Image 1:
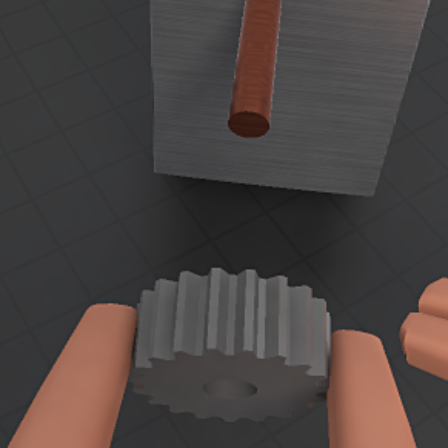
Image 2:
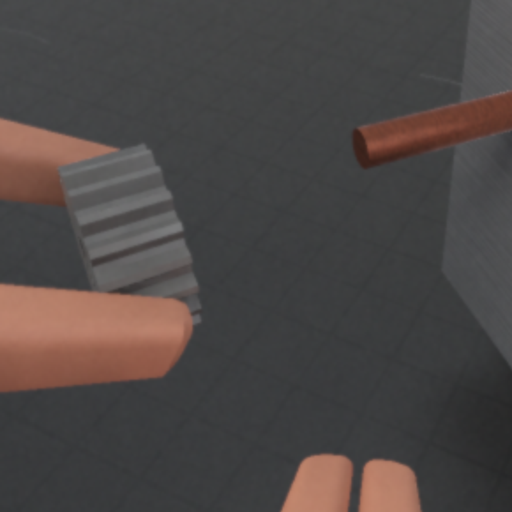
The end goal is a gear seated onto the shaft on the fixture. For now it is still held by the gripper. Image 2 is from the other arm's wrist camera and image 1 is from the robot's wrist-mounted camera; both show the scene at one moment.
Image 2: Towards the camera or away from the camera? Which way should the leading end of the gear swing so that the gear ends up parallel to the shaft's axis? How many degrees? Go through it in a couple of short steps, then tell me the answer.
If it were straight, the gear would be seen about 84° from end-on
It's seen about 83° from end-on
Its tail end leans 84 - 83 = 1° towards the camera, so its leading end points away from the camera
Answer: 1° towards
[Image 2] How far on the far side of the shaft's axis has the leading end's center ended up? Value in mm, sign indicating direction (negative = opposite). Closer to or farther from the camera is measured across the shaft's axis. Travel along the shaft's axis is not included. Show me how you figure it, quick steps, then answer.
Image 2: leading end at (169, 234), shaft at (360, 148)
Image 1: leading end at (233, 314), shaft at (248, 124)
Let g be the gap along the axis, d the offset away from image 2's camera, and s the offset downward in image 2
s ≈ 4.8 mm
In image 2 it looks 27.2 mm out along the axis: 0.94 g + 0.33 d - 0.01 s = 27.2
In image 1 it looks 0.9 mm across the axis (right is positive): -0.75 d + 0.67 s = 0.9
Solving: g = 27.9 mm, d = 3.1 mm
Answer: 3.1
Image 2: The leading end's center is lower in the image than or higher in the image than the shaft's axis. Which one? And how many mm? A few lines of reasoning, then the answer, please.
Leading end at (169, 234), shaft at (360, 148)
Gap along the axis ≈ 27.8 mm
Pushed straight on, it lands at (361, 182)
Its miss has a component of 33.1 px down in the image
Scale that way ≈ 6.92 px/mm
Offset = 33.1 / 6.92 = 4.8 mm
Answer: 4.8 mm lower
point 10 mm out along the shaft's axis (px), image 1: (241, 180)
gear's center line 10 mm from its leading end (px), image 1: (229, 384)
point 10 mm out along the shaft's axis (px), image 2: (293, 165)
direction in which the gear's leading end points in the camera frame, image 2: [0.86, -0.27, 0.43]
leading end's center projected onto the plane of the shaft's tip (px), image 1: (251, 149)
